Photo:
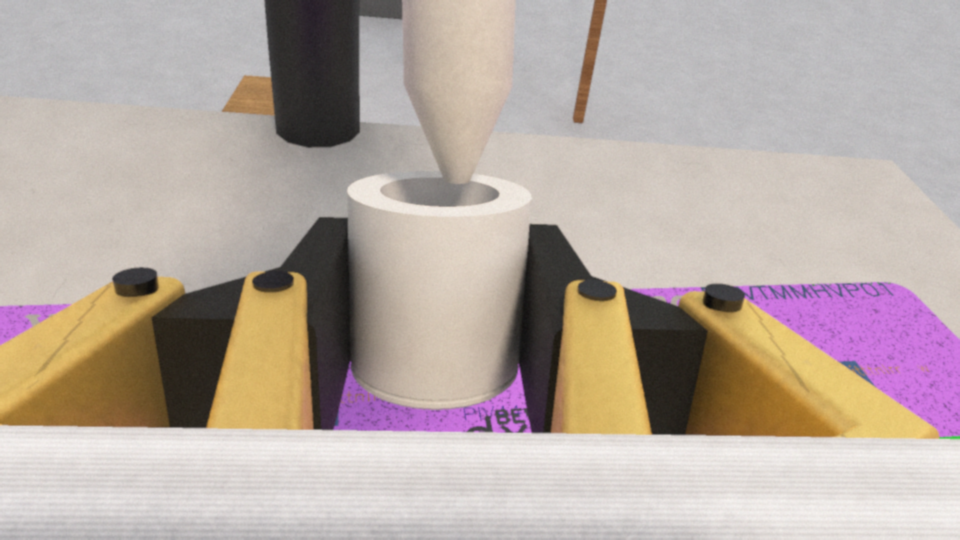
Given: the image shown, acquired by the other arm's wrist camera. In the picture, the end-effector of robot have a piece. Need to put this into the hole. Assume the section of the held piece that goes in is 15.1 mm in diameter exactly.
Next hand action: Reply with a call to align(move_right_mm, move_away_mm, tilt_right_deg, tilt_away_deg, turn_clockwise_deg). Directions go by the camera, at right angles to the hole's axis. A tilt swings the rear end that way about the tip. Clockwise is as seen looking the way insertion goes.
align(-2.4, 0.1, 1, 0, 0)
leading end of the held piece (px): (457, 180)
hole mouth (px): (440, 191)
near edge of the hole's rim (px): (438, 206)
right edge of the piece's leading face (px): (469, 180)
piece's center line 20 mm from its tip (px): (458, 36)
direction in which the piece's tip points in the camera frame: [-0.02, 0.93, 0.35]
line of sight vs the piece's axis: 77°
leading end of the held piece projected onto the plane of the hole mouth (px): (456, 191)
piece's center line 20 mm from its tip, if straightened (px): (462, 36)
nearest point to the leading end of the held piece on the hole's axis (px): (440, 179)
